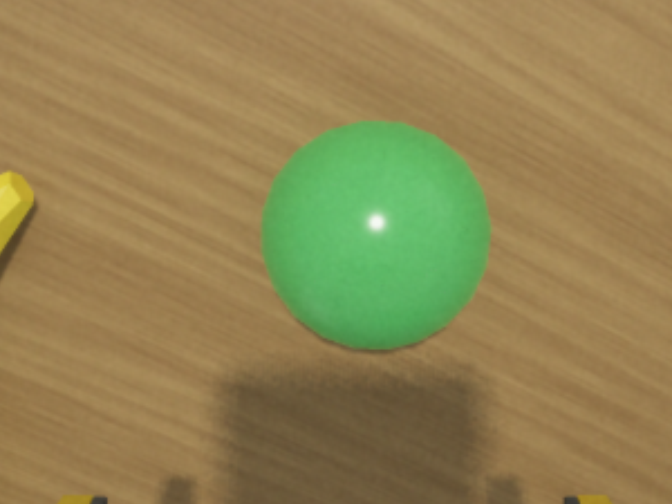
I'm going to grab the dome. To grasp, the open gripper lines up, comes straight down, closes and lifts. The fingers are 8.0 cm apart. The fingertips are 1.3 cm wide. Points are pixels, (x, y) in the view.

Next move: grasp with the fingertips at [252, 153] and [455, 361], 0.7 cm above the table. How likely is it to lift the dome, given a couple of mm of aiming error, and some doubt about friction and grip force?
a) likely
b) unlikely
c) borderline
a
